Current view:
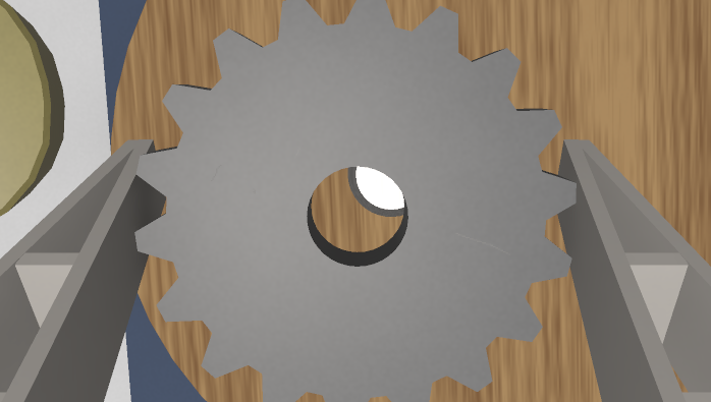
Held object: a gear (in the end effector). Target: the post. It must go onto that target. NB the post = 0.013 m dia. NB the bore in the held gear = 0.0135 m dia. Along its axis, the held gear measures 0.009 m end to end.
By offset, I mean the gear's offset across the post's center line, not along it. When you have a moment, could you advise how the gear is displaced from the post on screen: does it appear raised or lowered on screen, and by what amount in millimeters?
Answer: Lowered, 4.3 mm
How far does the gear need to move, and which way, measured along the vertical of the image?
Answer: 4.3 mm toward the top
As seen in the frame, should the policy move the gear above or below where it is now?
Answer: Above
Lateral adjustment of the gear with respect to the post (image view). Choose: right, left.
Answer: Right
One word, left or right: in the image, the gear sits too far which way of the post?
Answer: left
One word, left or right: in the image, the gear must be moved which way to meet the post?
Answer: right
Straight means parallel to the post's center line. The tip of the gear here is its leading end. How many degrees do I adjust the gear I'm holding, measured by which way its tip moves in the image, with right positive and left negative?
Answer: 2°
